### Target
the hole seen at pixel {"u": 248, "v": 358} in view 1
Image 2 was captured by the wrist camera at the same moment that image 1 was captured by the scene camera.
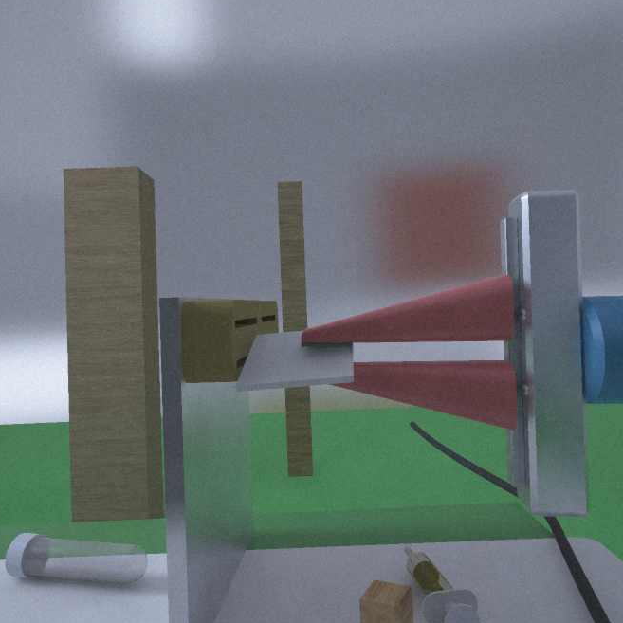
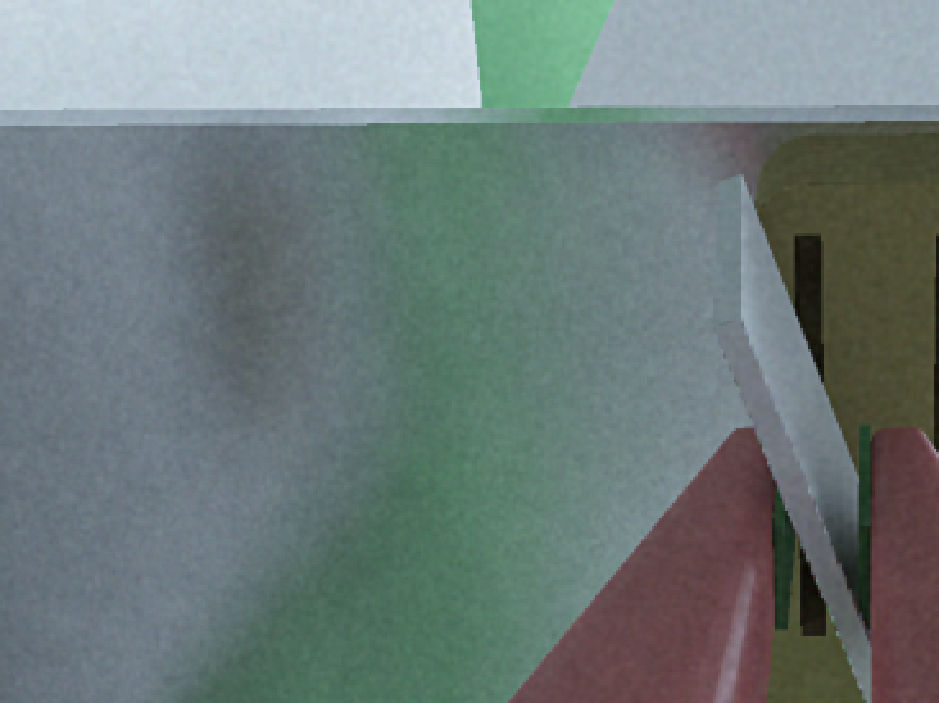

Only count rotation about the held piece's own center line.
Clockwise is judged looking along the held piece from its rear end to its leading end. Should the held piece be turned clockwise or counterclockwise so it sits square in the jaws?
clockwise
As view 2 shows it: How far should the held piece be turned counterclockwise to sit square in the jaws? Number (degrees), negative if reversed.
-19
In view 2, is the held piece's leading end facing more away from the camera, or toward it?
away
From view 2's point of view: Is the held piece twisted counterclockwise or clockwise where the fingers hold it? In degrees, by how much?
counterclockwise, 19°
